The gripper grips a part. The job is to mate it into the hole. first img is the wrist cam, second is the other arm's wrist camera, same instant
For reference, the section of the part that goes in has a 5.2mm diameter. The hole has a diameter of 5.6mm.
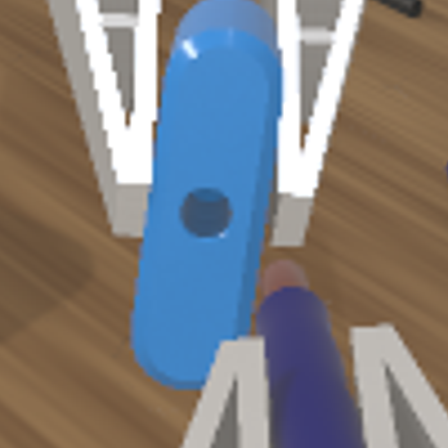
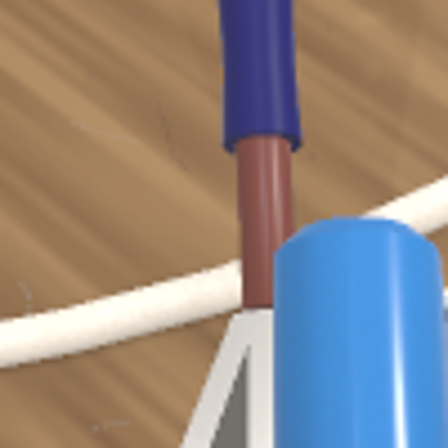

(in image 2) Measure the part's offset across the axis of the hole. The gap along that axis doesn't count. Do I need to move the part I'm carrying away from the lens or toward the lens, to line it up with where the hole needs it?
I need to move it toward the lens.

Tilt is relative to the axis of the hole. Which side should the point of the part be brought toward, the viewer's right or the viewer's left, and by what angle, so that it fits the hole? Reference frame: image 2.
The viewer's left, 2°

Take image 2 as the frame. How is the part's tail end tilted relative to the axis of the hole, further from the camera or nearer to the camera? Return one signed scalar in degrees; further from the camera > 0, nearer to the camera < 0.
-3

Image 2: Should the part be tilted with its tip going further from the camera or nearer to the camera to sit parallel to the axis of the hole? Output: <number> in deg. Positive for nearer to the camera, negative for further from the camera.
3

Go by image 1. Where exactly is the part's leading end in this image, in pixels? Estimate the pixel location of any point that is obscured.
(283, 282)

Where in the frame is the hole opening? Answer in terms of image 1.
(206, 214)

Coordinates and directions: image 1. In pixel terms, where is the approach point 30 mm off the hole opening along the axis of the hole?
(198, 299)

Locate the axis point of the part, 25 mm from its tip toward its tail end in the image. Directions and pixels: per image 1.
(298, 348)

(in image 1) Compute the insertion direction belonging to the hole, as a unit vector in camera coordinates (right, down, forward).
[-0.01, -0.22, 0.98]

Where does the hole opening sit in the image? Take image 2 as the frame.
(368, 290)

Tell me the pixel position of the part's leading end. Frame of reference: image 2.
(270, 310)

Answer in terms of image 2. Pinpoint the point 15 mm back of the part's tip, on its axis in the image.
(263, 155)

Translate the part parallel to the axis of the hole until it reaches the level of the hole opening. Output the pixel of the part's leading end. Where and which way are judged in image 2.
(270, 317)

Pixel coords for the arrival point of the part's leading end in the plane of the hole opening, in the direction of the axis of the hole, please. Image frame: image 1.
(283, 280)

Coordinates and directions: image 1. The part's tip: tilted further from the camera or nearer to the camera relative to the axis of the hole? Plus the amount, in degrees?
3 degrees further

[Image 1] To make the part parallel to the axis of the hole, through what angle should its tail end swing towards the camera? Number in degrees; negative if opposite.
-3
